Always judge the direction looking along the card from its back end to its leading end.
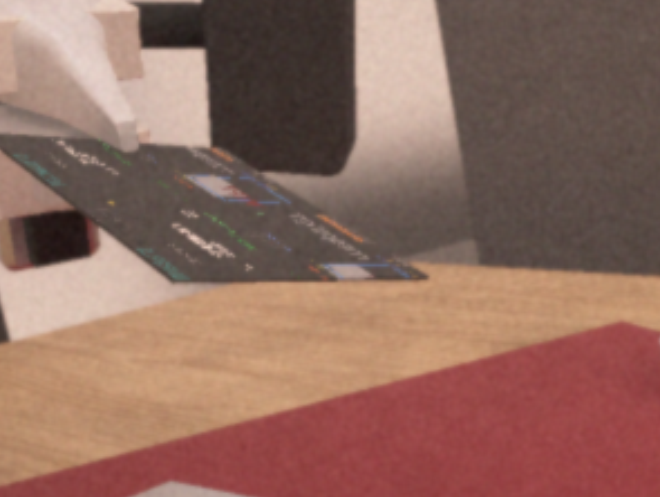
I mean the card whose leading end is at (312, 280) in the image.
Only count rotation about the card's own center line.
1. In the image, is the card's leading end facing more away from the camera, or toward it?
Toward
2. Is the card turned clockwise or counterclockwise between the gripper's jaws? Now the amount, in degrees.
14° counterclockwise
